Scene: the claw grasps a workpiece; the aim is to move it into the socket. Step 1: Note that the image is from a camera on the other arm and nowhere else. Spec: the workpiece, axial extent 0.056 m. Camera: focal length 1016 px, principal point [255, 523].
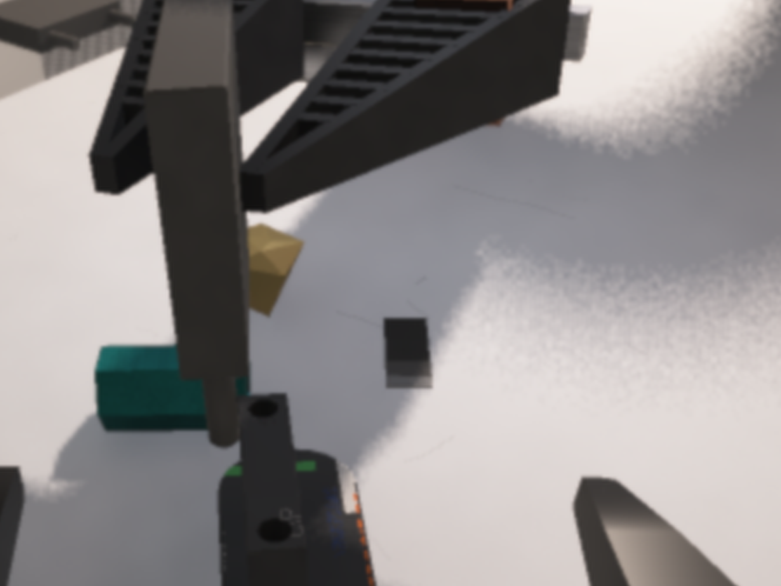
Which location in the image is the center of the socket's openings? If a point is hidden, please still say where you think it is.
[268, 464]
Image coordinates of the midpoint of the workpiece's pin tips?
[226, 383]
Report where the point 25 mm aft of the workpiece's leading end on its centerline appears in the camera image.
[213, 247]
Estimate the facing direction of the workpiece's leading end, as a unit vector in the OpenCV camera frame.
[0.06, 0.75, 0.66]
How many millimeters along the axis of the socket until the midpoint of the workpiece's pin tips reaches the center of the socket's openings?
12.2 mm
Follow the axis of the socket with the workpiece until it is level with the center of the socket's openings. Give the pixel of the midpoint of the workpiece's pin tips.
[230, 439]
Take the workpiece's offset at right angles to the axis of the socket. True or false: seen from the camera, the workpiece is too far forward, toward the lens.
False
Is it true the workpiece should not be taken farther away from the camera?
Yes
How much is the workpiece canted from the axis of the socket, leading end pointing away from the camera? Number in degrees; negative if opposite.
-1.9
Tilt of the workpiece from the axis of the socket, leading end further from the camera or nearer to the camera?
nearer
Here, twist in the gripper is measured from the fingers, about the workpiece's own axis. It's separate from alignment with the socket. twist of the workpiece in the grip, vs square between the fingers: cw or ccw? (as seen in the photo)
ccw
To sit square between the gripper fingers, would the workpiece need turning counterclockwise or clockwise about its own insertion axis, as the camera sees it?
Clockwise
